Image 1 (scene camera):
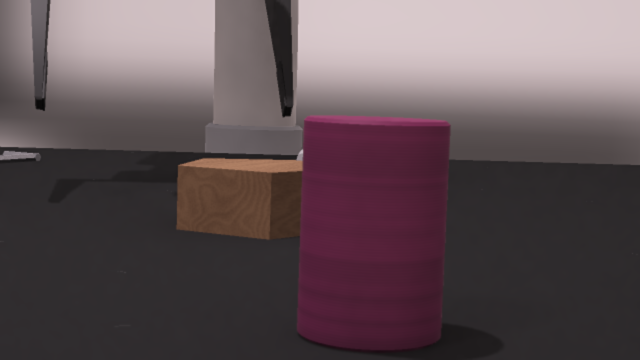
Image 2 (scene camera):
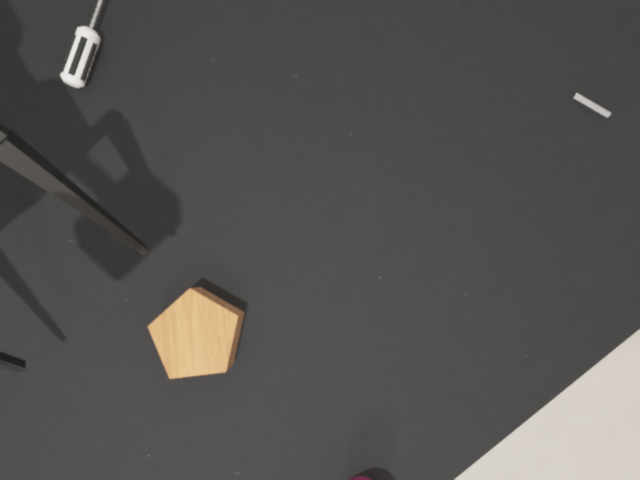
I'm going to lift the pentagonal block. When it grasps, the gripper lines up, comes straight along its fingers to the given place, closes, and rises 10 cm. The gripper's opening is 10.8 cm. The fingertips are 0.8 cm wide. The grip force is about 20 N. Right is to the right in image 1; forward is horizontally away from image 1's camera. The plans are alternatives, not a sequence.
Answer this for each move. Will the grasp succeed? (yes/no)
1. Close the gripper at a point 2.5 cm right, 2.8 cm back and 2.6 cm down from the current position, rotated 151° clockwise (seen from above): no
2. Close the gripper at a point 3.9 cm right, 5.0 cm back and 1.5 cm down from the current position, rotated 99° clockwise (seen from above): no
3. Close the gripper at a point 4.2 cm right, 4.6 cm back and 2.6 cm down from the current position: yes
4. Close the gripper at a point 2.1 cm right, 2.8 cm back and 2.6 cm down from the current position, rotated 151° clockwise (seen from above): no
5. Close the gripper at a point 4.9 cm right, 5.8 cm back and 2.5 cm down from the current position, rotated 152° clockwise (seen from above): yes
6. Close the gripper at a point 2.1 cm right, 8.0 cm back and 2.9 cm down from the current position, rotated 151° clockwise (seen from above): no
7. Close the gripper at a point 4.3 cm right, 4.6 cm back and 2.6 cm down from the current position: yes
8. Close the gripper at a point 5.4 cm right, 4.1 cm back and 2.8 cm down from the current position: yes
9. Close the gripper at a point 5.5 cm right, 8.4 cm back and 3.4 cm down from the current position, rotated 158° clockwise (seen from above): no
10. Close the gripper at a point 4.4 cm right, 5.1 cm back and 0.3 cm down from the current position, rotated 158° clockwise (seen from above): no
